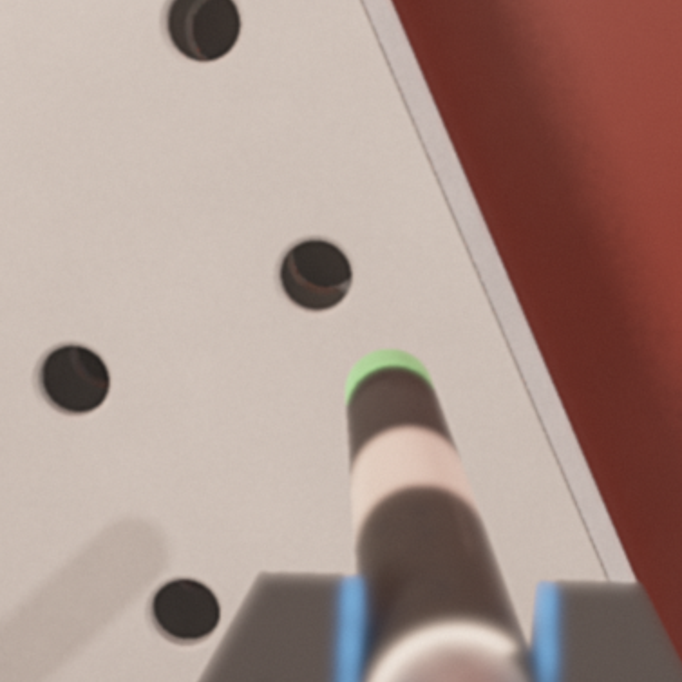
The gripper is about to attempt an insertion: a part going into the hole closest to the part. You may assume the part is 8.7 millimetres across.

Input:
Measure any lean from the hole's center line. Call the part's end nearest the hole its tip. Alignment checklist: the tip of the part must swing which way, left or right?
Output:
right
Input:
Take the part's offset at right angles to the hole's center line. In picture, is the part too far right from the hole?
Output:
Yes
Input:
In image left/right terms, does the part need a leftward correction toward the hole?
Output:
Yes
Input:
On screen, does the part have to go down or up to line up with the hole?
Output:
Up
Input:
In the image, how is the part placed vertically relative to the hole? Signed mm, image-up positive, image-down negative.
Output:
-6.4 mm
